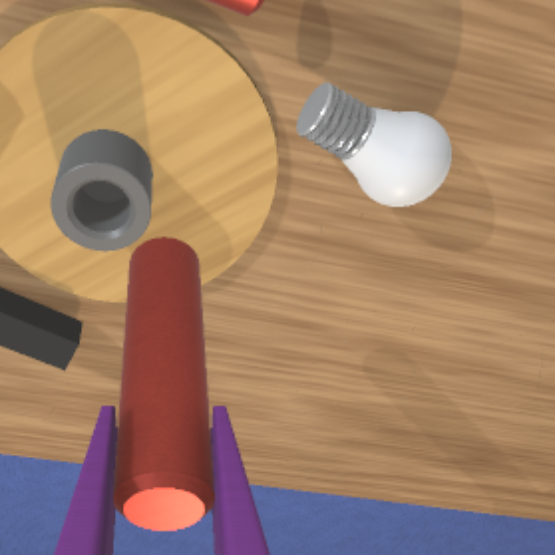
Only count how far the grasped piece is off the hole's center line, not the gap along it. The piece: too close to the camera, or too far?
Too close
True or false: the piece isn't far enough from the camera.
True
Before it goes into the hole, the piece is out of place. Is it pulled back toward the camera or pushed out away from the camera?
Pulled back
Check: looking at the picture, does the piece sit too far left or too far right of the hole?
Too far right
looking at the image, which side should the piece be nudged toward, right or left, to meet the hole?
left
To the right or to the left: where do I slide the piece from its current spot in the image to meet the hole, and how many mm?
To the left, 19.1 mm
